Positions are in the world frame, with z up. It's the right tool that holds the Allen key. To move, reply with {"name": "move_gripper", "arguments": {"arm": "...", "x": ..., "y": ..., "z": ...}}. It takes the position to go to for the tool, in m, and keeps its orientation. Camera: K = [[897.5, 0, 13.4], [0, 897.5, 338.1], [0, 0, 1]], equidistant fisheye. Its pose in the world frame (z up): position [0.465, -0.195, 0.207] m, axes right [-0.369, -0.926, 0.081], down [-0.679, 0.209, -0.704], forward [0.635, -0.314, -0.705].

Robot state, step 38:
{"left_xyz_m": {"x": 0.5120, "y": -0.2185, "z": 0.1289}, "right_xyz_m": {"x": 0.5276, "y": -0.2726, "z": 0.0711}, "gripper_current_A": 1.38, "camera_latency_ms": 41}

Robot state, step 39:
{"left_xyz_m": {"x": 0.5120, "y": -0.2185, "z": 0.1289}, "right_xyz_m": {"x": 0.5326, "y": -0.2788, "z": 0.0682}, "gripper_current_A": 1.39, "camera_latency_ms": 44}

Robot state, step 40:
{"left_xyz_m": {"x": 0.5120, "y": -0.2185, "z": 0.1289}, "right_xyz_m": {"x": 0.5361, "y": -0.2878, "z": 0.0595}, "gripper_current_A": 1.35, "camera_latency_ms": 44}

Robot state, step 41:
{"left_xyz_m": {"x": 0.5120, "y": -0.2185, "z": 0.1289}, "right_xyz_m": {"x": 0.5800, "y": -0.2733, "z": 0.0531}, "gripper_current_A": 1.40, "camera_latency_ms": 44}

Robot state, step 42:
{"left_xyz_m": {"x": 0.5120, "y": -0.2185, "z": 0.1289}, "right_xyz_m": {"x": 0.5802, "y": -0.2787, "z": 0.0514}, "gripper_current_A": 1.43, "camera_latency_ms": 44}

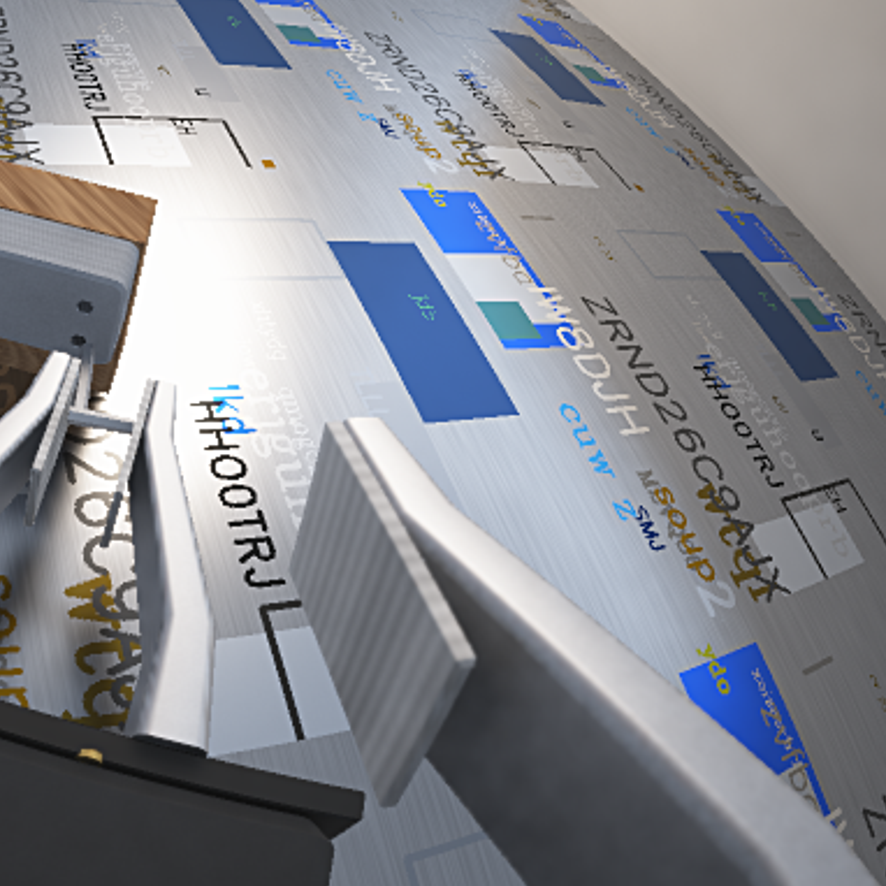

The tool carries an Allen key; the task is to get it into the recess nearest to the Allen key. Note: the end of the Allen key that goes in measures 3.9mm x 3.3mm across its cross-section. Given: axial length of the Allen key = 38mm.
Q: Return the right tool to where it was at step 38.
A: {"name": "move_gripper", "arguments": {"arm": "right", "x": 0.5276, "y": -0.2726, "z": 0.0711}}
